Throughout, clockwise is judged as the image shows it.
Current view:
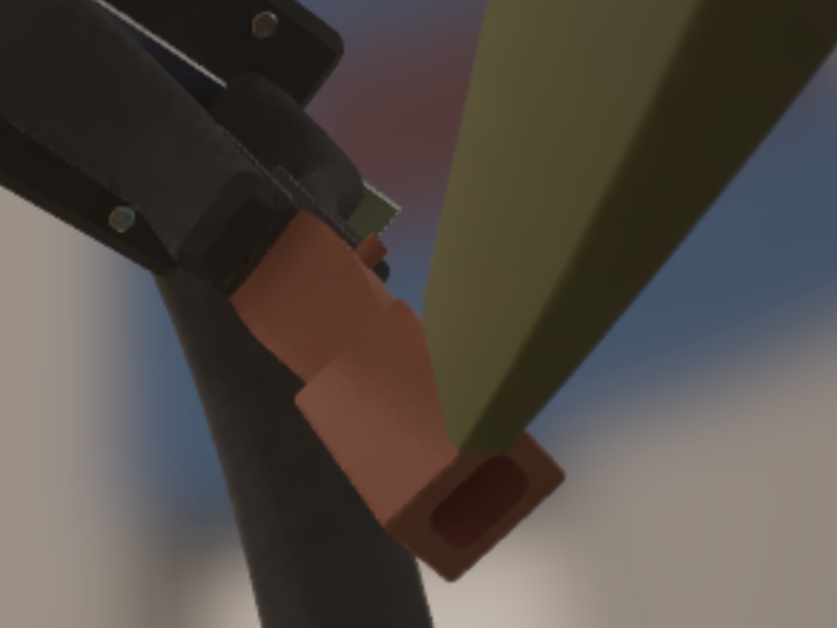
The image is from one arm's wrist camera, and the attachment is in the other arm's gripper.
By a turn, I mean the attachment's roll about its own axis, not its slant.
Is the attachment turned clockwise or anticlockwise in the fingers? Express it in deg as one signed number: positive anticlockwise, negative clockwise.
-9.1
